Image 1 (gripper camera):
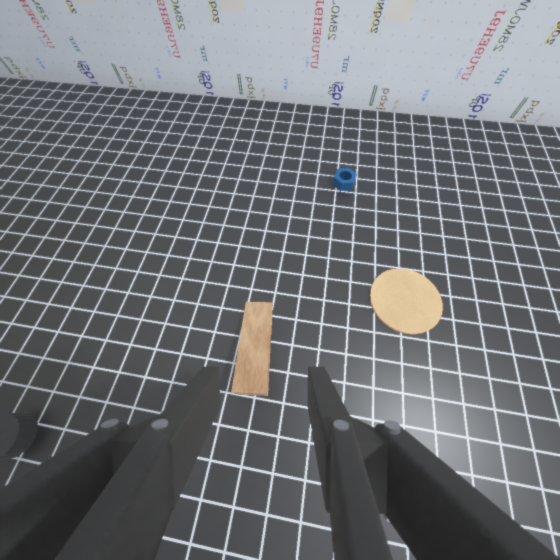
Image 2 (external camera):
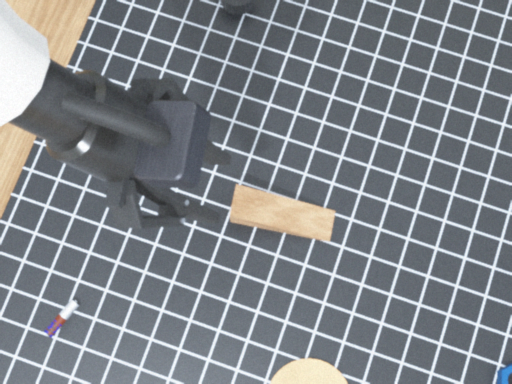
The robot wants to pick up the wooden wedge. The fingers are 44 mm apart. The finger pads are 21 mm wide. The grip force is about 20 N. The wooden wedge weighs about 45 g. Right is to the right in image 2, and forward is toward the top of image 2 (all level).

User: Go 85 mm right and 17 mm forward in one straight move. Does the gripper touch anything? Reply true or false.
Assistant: false
